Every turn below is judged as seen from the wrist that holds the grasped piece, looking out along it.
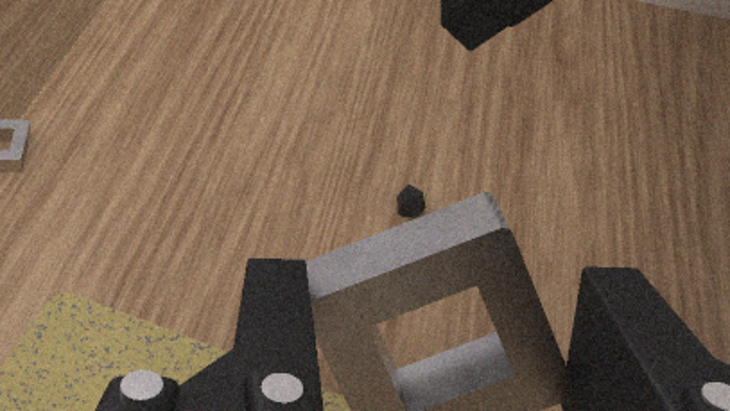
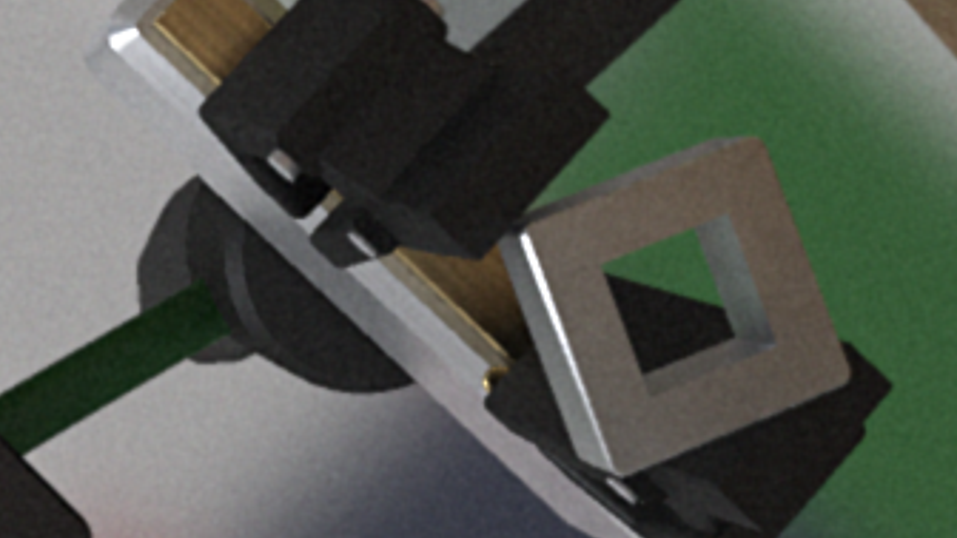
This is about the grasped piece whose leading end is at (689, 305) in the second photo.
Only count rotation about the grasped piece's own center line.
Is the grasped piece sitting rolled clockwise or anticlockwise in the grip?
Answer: Anticlockwise

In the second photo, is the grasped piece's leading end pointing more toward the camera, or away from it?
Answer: Toward

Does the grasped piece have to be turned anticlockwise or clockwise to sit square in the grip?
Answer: Clockwise
